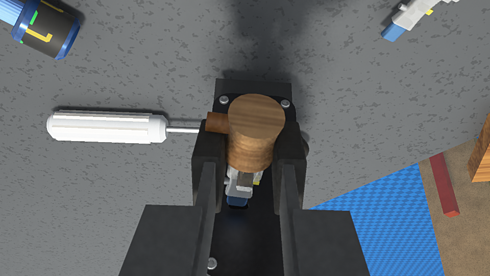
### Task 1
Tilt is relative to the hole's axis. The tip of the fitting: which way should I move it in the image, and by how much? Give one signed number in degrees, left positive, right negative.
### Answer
-3.3°
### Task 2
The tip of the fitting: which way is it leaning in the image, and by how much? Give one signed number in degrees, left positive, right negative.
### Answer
3.3°
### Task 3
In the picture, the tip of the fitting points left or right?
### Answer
left
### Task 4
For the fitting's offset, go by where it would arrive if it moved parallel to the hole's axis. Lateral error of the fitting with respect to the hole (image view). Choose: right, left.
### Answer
Left
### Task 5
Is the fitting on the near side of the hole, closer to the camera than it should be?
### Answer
Yes
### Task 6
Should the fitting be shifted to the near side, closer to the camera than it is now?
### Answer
No
